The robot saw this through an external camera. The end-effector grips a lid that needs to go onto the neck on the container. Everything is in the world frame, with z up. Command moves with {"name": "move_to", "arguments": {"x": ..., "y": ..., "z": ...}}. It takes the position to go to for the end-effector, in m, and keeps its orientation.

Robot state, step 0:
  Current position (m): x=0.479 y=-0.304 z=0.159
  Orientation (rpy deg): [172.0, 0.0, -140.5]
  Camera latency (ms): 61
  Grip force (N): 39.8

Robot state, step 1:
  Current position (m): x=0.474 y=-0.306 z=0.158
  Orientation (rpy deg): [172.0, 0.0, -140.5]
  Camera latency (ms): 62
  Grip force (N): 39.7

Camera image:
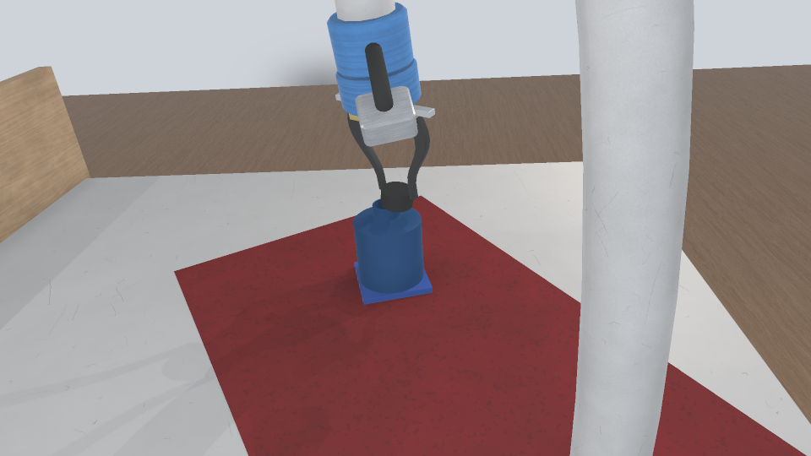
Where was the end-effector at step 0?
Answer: x=0.479 y=-0.304 z=0.159
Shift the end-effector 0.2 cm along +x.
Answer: {"name": "move_to", "arguments": {"x": 0.476, "y": -0.306, "z": 0.158}}
